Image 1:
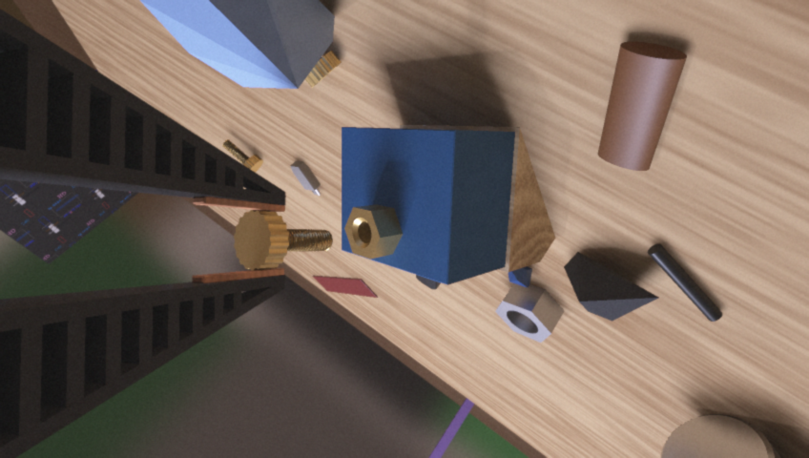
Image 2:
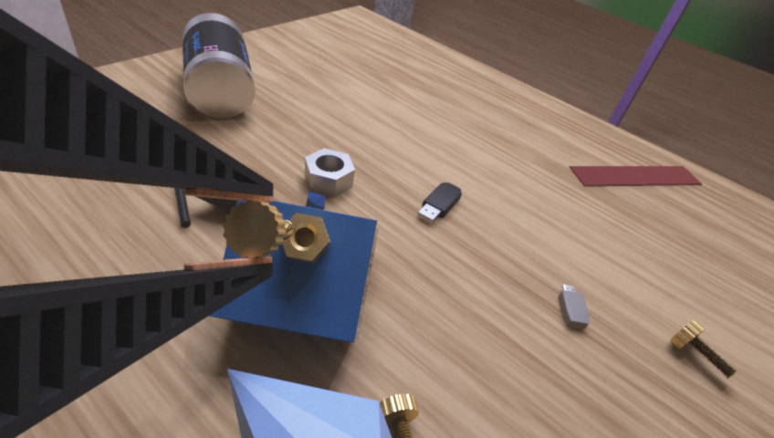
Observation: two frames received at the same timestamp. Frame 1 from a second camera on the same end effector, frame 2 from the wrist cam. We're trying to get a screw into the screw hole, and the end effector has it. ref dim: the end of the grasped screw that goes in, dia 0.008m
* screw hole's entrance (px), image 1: (361, 232)
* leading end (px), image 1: (325, 240)
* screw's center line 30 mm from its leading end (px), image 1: (257, 240)
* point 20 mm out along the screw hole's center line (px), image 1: (320, 239)
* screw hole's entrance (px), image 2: (304, 236)
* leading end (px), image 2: (284, 229)
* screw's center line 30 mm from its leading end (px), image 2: (253, 229)
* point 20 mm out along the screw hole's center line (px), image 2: (297, 230)
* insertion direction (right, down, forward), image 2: [-0.06, 0.17, 0.98]
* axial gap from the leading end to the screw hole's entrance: 21.1 mm
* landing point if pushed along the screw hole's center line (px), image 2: (292, 236)
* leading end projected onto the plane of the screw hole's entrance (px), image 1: (369, 232)
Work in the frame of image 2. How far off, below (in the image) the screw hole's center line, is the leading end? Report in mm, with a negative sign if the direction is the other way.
-0.1
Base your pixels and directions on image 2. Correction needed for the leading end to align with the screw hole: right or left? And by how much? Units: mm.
right, 5.1 mm
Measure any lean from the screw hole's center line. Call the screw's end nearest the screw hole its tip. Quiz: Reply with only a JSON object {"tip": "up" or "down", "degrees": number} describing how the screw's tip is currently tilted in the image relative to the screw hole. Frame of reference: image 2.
{"tip": "up", "degrees": 8}
